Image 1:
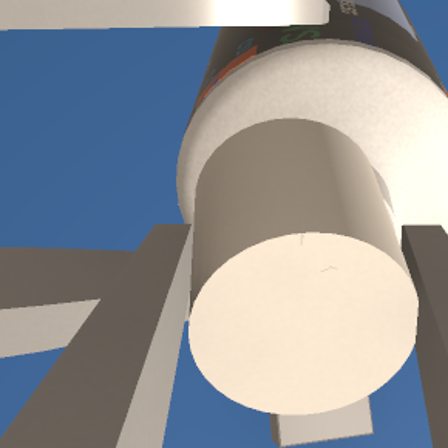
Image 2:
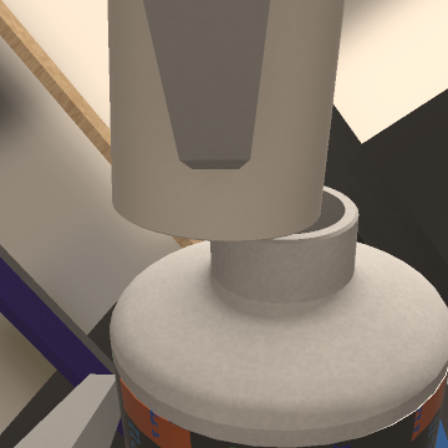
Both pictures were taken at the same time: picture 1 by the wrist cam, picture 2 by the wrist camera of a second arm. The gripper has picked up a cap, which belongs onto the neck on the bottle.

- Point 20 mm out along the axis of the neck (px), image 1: (334, 314)
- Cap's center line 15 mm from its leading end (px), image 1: (295, 256)
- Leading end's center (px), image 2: (218, 204)
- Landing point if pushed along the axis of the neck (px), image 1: (286, 187)
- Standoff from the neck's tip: 3.7 mm
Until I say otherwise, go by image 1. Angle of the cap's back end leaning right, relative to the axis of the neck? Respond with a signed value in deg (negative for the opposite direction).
5
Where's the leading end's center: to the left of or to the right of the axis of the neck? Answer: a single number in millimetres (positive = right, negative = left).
-6.8
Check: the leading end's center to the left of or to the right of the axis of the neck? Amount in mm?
Left, 6.8 mm
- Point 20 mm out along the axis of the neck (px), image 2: (285, 75)
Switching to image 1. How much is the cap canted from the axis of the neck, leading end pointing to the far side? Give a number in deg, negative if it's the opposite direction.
-5
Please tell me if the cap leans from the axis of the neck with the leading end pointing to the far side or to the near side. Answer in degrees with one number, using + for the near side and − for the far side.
5
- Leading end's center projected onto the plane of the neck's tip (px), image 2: (219, 227)
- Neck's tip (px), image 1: (329, 239)
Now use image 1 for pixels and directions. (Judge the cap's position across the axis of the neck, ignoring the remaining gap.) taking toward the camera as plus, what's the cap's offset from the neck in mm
+10.0 mm
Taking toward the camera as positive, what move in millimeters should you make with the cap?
-10.0 mm
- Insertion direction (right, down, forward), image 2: [-0.02, 0.87, 0.48]
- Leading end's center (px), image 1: (286, 198)
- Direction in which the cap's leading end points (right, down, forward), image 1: [-0.09, -0.41, 0.91]
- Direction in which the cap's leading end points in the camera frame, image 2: [-0.09, 0.92, 0.39]
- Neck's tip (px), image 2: (283, 207)
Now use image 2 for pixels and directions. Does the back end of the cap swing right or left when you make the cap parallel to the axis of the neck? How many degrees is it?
Left, 4°
